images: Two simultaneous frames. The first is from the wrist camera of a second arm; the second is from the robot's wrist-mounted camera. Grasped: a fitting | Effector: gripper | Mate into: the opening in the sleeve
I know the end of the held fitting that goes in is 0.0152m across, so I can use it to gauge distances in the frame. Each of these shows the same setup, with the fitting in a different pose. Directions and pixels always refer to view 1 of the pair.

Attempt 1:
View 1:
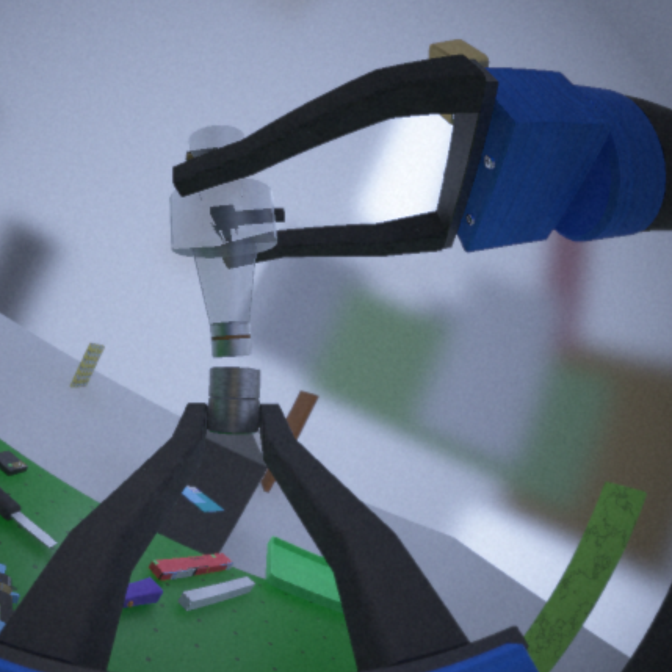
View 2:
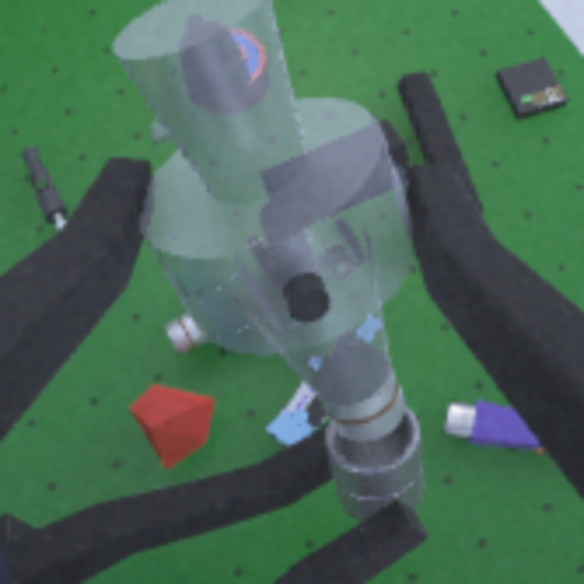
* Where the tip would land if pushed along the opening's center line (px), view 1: x=231, y=368

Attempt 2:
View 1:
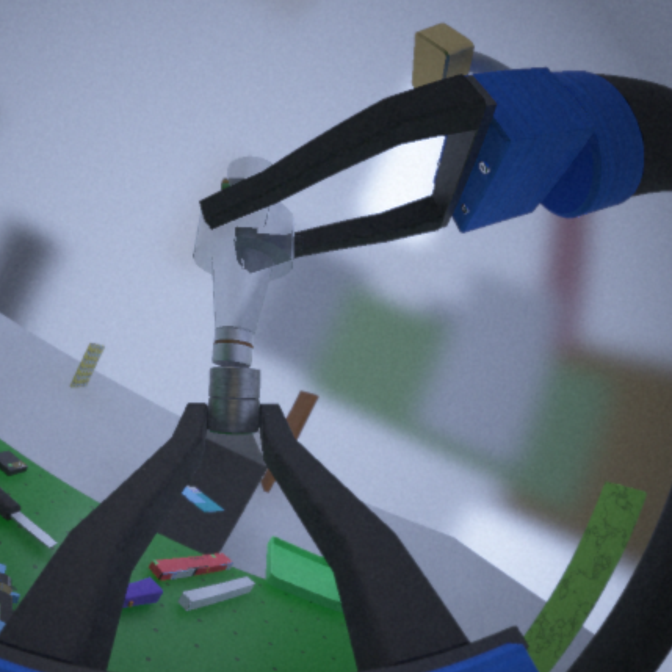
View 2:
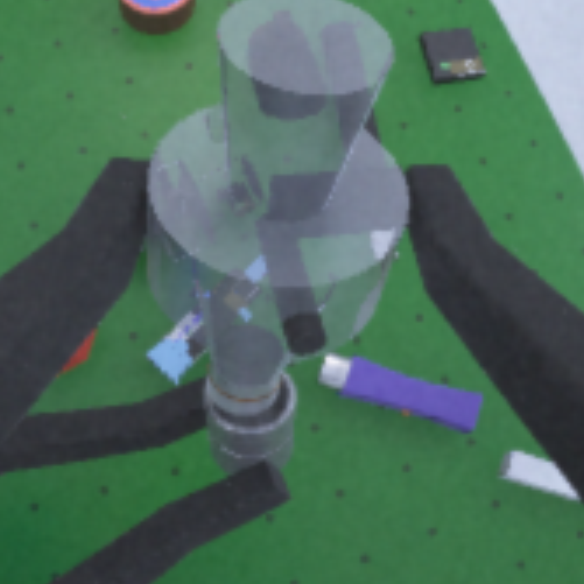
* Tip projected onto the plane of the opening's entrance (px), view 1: x=231, y=368

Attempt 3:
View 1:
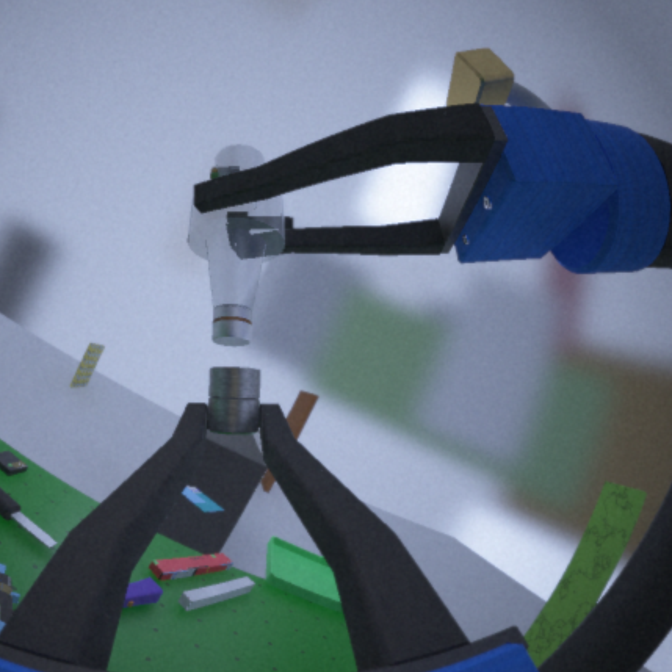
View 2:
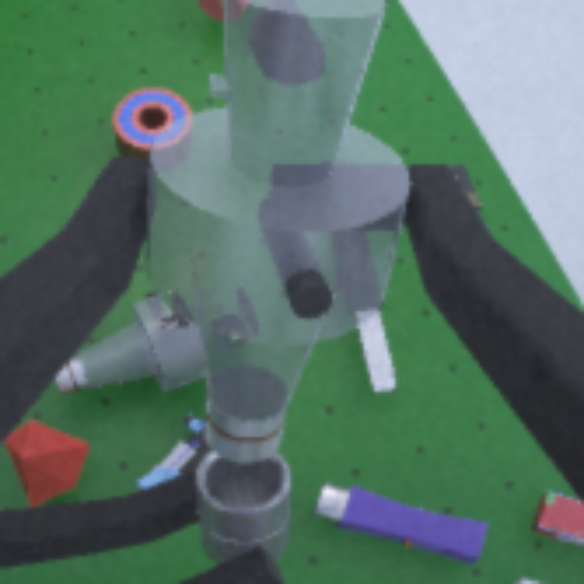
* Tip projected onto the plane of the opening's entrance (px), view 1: x=230, y=368

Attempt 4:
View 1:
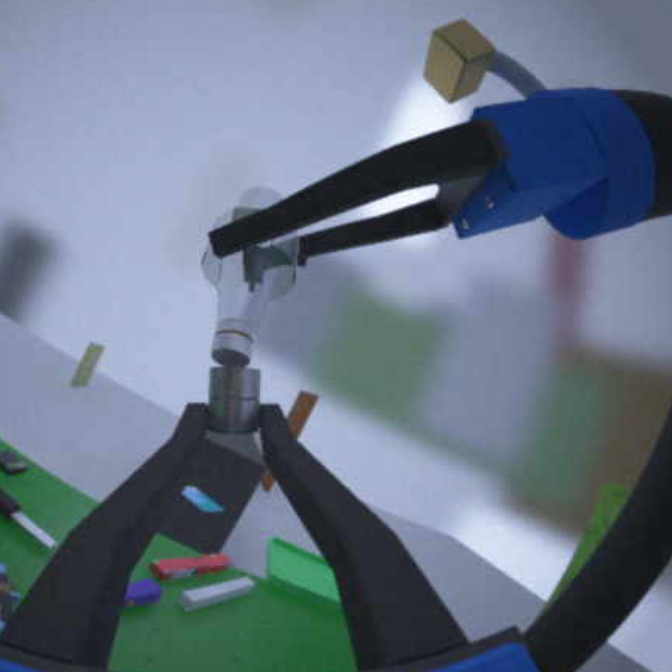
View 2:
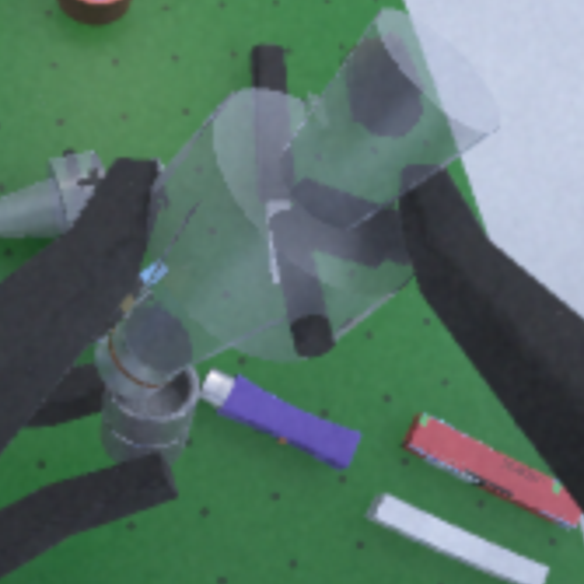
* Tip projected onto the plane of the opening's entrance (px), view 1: x=229, y=367

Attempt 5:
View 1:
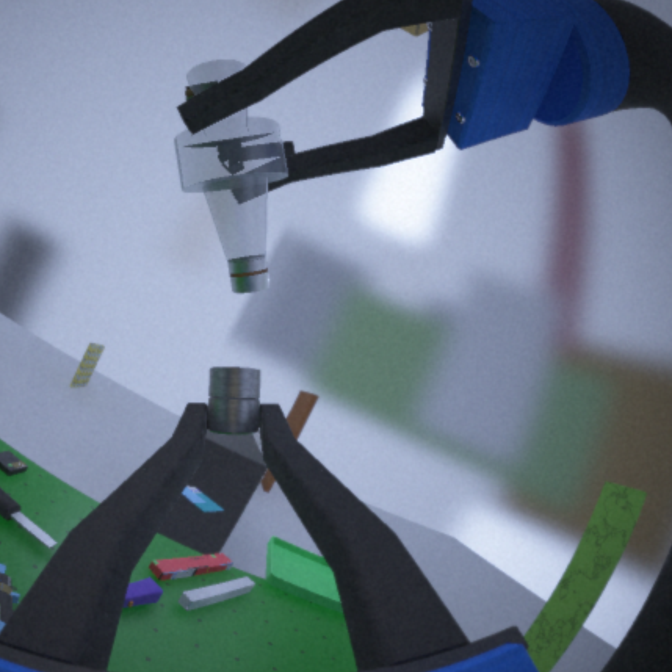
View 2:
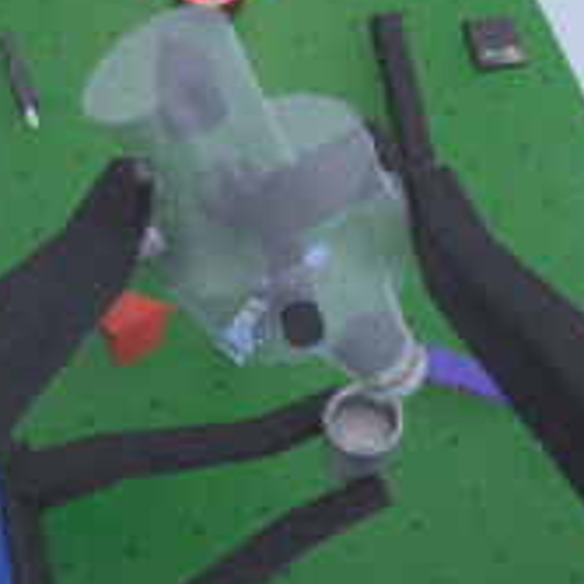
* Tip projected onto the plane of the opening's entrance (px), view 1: x=248, y=369
